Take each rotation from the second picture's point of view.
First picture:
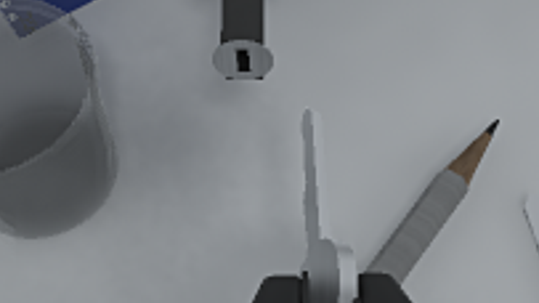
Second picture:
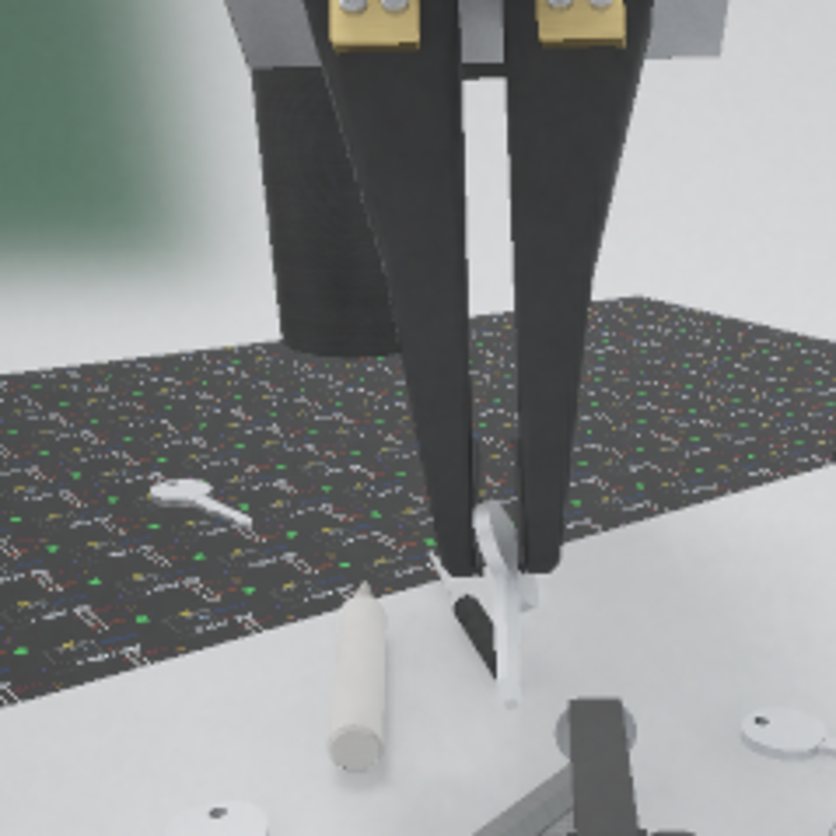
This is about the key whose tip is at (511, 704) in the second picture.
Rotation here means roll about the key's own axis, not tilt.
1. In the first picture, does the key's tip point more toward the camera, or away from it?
Away
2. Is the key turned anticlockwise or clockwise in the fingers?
Anticlockwise
